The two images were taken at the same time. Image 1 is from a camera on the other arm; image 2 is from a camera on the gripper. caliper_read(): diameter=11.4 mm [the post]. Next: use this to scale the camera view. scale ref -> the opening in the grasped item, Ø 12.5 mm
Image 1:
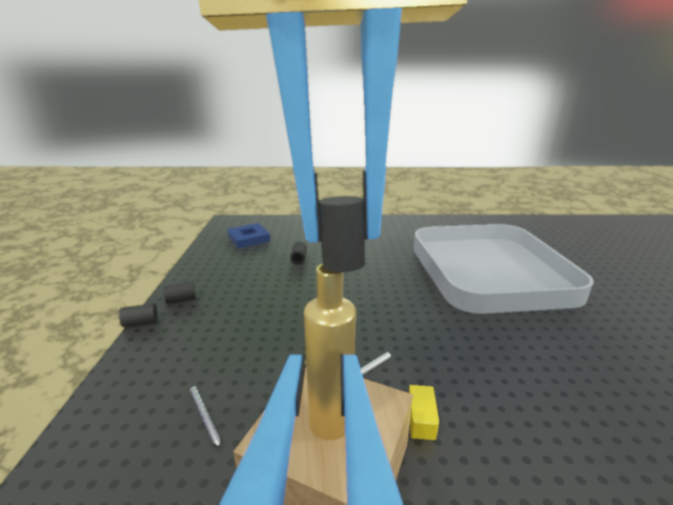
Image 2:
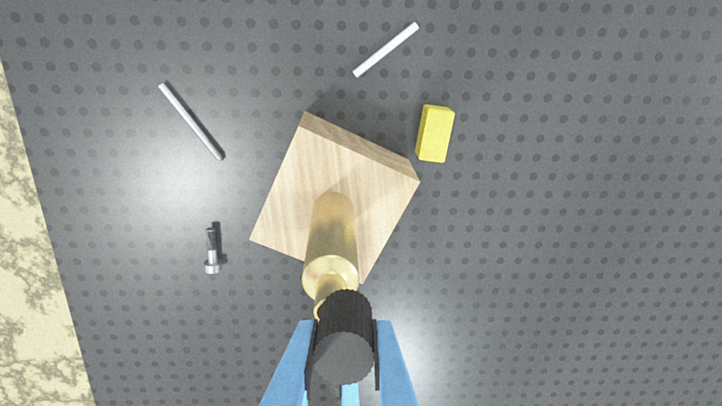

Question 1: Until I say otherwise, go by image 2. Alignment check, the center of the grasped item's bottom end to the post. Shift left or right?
left
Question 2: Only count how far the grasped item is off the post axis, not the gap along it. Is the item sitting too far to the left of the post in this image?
No
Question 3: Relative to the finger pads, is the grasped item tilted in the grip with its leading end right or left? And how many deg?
0°
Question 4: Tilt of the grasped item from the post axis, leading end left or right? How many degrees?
right, 3°
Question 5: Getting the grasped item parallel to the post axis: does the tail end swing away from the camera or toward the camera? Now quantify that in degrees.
away, 7°
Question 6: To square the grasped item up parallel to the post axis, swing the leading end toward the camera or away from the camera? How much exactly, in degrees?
toward, 7°
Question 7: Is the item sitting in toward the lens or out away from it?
in
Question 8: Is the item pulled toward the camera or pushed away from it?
pulled
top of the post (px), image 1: [329, 268]
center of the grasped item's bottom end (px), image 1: [343, 264]
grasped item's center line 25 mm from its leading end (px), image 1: [341, 206]
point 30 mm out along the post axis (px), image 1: [329, 200]
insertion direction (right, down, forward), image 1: [0.00, 0.90, 0.44]
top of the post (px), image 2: [329, 312]
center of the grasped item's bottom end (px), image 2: [346, 311]
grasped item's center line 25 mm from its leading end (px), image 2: [343, 353]
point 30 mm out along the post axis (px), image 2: [327, 374]
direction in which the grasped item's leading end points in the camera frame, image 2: [0.00, -0.26, 0.97]
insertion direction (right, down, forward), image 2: [-0.05, -0.38, 0.92]
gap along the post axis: 1.3 mm
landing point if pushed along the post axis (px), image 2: [346, 309]
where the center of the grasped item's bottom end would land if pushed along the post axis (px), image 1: [343, 267]
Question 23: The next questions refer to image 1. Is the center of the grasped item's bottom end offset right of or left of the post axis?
right
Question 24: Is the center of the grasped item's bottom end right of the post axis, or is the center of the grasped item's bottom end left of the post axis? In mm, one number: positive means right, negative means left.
+6.0
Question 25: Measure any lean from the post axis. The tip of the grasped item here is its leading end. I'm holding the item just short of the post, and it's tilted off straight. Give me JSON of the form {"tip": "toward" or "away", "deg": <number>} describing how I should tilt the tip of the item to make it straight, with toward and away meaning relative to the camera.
{"tip": "away", "deg": 7}
